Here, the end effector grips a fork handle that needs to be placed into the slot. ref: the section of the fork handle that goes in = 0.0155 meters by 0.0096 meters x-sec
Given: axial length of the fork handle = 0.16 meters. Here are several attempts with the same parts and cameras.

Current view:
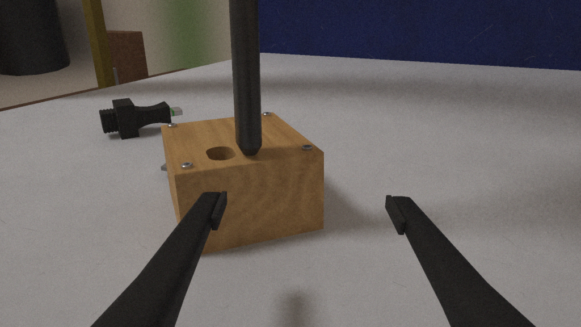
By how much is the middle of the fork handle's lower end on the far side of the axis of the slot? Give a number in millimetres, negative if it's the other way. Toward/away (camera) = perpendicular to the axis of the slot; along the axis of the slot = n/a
-4.9
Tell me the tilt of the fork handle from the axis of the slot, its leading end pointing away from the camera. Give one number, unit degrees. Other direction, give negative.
-1
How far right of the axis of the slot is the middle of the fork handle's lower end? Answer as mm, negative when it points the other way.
11.8
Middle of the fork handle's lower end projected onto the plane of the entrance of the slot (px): [249, 155]

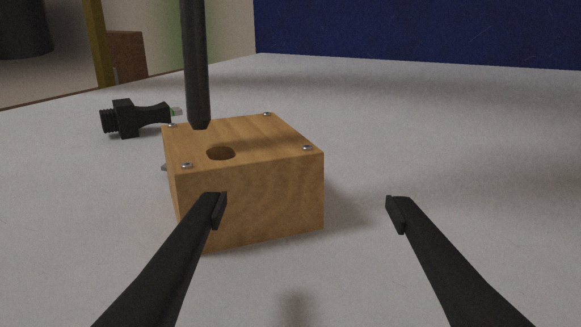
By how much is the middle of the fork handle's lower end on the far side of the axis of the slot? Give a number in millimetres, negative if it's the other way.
6.3
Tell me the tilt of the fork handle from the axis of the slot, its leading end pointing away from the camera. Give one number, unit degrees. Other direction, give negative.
-10
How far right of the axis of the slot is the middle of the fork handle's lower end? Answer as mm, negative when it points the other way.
-7.8
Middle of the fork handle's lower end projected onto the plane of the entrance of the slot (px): [201, 149]

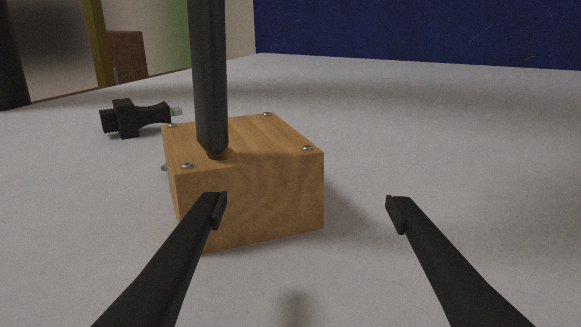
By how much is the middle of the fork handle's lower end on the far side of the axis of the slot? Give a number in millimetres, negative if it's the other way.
-4.9
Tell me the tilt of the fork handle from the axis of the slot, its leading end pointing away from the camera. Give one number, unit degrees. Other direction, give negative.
10
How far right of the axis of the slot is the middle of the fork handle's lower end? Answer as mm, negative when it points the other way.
-3.1
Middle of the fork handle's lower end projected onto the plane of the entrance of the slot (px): [213, 157]

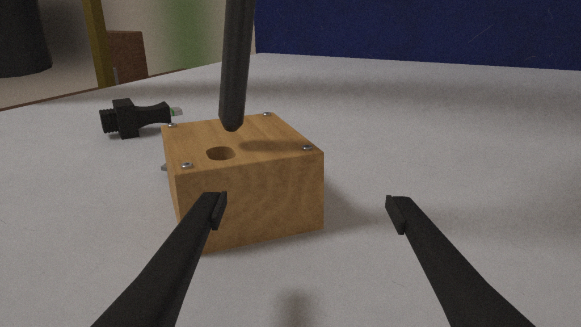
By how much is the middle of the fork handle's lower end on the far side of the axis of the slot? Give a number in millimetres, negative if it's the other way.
7.9
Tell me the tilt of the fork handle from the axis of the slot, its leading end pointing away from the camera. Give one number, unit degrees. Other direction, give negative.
11
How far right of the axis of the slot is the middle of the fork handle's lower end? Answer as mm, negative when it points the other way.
4.9
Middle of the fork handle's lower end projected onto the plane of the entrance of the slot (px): [231, 146]

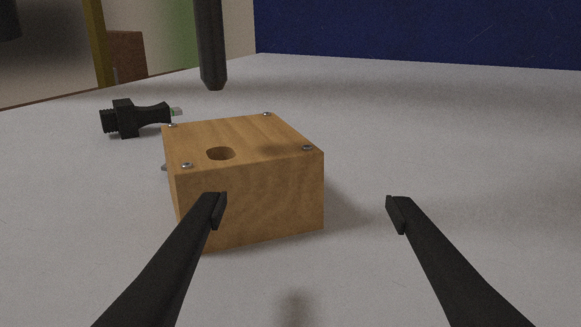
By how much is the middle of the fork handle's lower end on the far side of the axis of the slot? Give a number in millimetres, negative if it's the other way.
0.0
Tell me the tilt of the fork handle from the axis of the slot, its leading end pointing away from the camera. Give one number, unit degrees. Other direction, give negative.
0
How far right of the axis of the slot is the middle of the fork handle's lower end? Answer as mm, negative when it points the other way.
0.0
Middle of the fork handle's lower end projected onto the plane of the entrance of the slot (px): [220, 153]

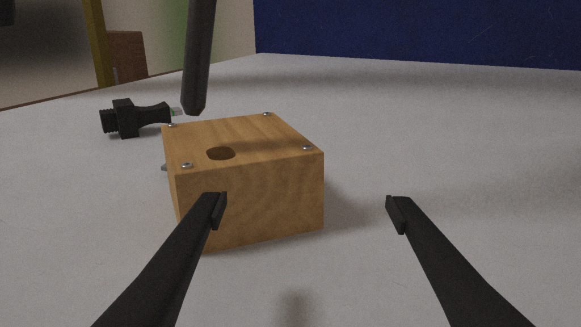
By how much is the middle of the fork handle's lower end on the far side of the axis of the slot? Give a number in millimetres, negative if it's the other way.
6.7
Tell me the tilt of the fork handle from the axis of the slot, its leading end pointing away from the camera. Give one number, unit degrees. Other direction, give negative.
-2
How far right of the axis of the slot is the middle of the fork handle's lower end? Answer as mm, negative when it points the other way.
-10.3
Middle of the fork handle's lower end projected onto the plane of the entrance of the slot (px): [195, 150]

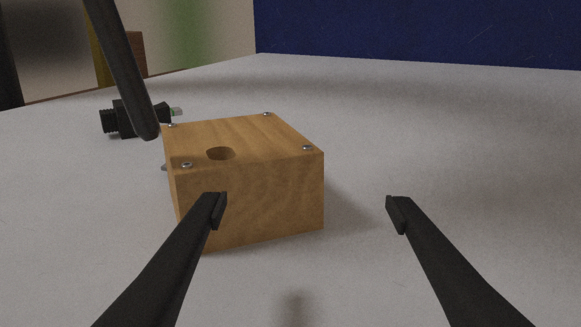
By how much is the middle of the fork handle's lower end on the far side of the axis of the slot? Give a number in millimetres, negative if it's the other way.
-3.2
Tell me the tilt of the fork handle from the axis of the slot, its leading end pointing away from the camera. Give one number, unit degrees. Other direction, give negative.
1
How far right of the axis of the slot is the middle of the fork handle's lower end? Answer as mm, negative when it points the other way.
-26.8
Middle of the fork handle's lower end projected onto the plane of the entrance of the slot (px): [155, 163]

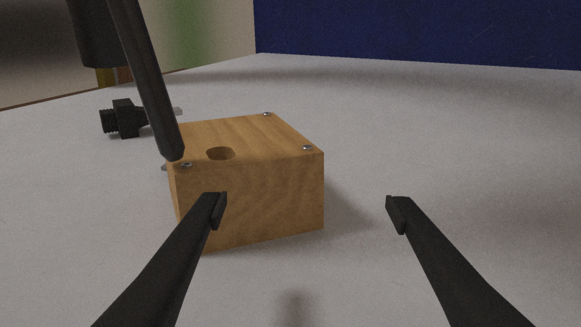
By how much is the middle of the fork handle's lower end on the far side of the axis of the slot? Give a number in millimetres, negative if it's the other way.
-11.4
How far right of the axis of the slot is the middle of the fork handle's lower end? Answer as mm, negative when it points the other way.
-18.3
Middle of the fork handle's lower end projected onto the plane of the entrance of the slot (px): [176, 167]
